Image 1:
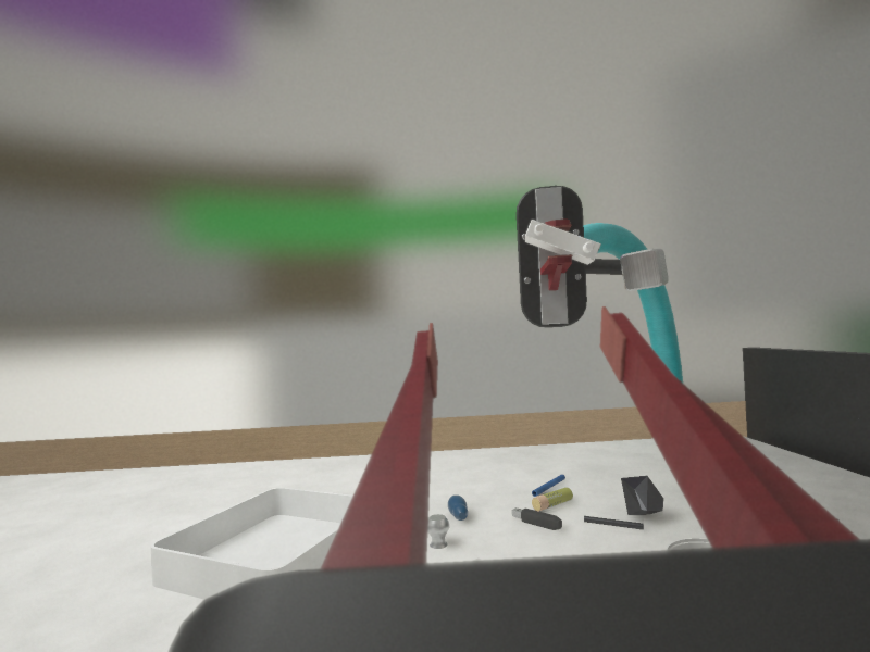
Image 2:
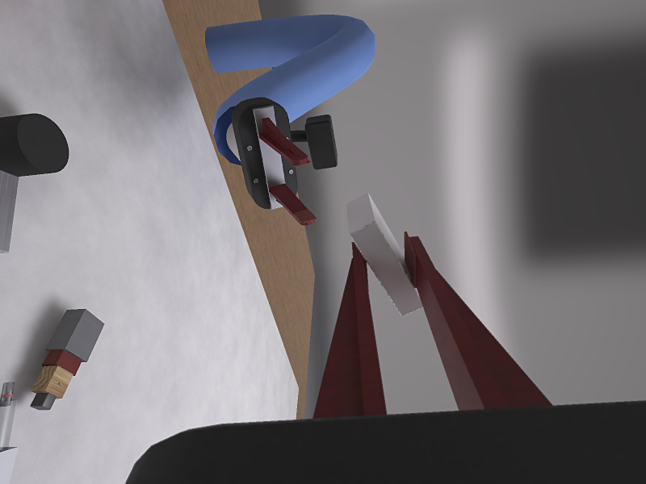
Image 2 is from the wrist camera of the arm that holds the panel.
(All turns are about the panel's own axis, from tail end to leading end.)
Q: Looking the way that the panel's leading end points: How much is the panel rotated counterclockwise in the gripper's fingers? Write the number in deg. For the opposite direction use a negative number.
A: +25
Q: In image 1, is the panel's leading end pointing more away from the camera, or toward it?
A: Toward
